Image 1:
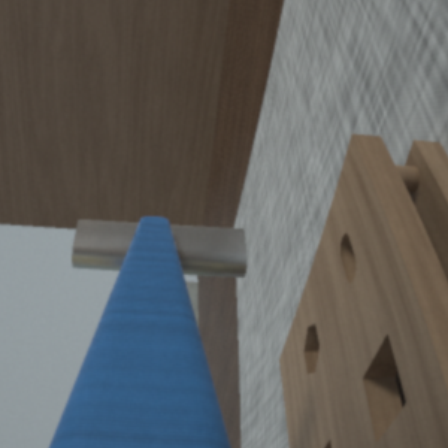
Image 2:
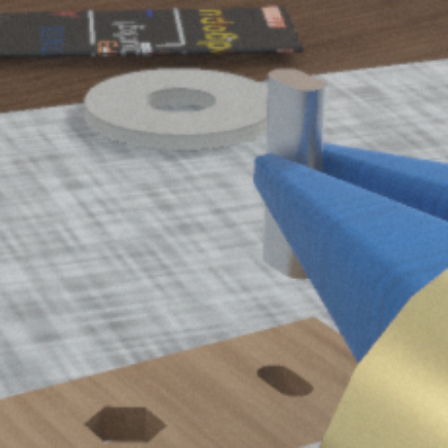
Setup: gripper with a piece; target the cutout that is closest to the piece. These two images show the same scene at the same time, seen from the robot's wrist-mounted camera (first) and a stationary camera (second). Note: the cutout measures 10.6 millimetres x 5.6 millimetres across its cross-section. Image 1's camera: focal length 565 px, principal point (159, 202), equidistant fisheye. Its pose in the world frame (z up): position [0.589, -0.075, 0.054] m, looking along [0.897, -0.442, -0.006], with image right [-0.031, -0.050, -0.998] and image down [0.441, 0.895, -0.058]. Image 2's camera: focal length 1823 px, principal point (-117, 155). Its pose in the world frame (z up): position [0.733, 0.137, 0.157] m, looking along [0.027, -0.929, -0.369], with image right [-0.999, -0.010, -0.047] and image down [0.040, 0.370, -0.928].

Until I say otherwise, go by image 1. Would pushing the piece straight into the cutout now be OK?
Yes. It's lined up and straight, so push it straight in.
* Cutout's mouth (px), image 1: (347, 257)
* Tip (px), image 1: (243, 252)
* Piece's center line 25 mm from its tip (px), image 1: (101, 244)
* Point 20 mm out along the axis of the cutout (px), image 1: (240, 252)
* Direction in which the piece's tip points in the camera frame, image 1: [1.00, 0.06, 0.01]
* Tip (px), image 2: (289, 265)
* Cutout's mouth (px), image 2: (284, 380)
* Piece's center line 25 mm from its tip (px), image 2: (295, 108)
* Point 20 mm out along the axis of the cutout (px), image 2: (289, 262)
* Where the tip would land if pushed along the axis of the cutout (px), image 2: (284, 380)
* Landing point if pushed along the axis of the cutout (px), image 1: (347, 257)
